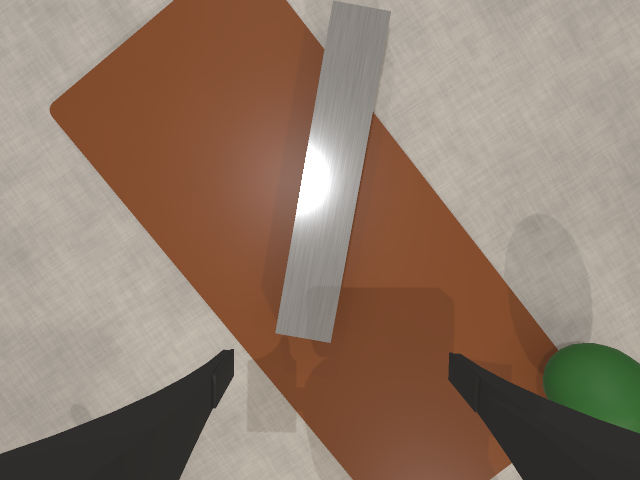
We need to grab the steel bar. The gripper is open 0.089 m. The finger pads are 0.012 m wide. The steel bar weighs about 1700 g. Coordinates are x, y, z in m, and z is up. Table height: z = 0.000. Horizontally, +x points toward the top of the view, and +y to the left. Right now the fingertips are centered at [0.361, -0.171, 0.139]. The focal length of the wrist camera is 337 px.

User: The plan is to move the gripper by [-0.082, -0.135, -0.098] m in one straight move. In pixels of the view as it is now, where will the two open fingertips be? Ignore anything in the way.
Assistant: [457, 416] and [581, 418]

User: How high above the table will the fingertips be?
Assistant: 0.041 m

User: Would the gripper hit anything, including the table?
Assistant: Yes.

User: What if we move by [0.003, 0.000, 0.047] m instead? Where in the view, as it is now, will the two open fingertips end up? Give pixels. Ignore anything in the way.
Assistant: [190, 421] and [513, 426]

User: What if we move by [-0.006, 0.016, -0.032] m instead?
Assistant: [218, 348] and [393, 351]

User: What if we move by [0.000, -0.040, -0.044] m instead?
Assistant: [328, 329] and [492, 331]
